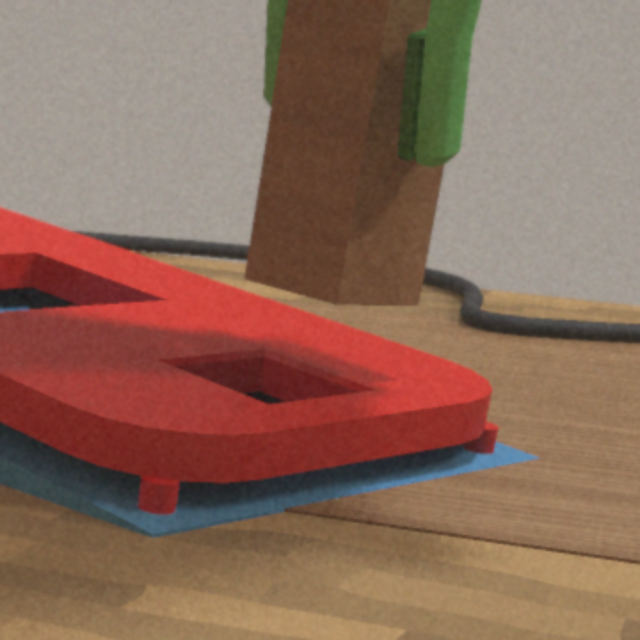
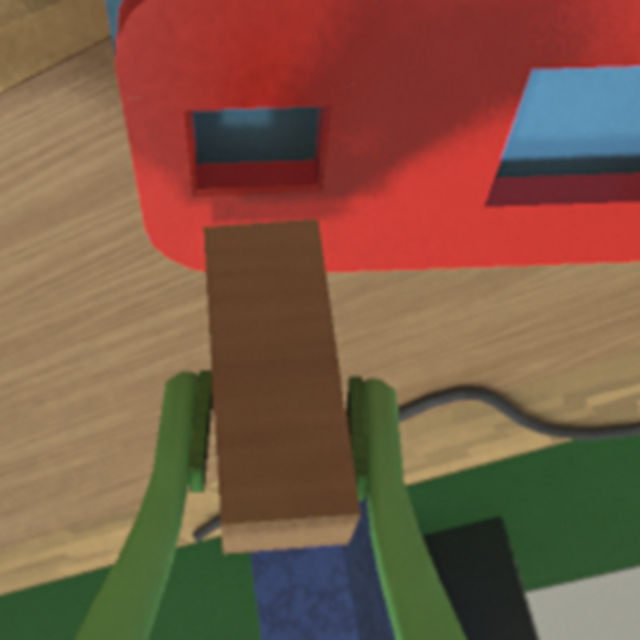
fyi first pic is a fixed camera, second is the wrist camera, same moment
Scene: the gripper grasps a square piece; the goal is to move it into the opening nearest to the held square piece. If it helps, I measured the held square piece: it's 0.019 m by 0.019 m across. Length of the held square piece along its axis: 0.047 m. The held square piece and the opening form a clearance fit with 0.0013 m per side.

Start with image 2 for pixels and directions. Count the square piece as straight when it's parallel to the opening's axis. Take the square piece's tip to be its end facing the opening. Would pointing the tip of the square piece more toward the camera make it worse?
Yes
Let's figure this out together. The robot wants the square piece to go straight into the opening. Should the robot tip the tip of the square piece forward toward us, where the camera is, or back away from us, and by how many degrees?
Back away from us, 3 degrees.
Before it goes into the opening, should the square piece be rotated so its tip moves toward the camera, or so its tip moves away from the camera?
It should be rotated so its tip moves away from the camera.
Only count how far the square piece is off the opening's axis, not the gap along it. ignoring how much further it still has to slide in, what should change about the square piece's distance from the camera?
make it closer
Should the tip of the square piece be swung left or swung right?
It should be swung right.
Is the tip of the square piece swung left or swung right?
It's swung left.
